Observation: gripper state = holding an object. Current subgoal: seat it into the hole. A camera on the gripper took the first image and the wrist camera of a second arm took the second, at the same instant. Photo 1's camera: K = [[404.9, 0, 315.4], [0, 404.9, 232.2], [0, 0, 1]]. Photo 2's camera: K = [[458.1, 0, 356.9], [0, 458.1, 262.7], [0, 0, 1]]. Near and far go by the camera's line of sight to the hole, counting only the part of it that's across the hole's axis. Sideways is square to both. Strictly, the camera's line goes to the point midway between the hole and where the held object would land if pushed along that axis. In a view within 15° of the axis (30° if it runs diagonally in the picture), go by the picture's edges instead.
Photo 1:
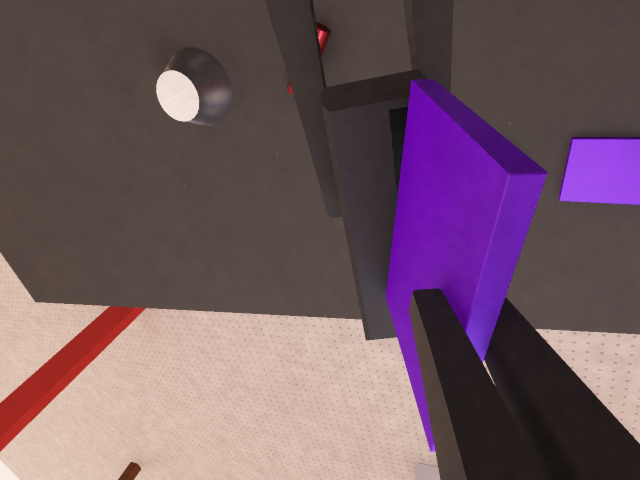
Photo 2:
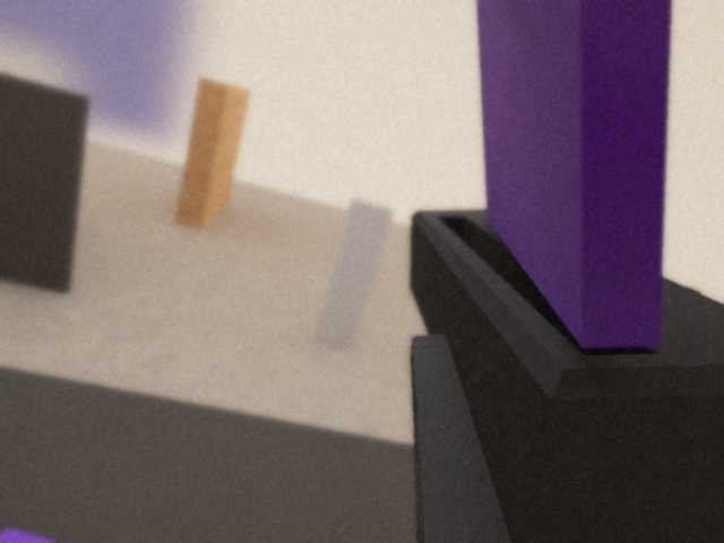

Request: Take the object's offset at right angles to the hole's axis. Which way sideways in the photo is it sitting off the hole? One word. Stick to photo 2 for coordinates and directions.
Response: right

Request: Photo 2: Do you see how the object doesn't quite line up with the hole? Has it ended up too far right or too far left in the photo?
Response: It's ended up too far right.

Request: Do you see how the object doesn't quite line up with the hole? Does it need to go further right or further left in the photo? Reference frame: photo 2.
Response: It needs to go further left.

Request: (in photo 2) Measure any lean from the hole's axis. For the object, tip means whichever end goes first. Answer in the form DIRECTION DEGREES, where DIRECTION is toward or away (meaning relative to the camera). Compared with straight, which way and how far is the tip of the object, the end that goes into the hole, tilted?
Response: toward 2

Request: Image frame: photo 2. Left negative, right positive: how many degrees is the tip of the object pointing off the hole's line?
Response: 6°

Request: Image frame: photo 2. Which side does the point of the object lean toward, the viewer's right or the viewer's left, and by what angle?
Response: The viewer's right, 6°

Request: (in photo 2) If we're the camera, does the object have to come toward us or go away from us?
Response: away from us

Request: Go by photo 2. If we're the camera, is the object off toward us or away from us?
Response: toward us
